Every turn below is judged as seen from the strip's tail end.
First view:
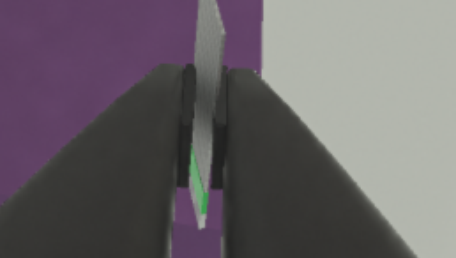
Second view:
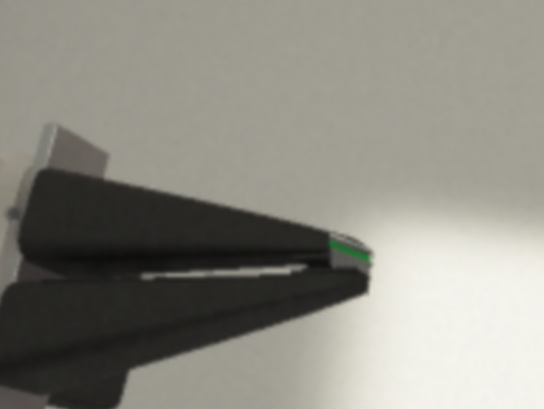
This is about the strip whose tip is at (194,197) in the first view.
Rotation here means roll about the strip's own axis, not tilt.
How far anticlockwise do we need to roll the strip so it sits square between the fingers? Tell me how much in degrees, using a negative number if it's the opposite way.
-15
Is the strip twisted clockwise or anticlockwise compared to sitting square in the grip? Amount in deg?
anticlockwise, 15°
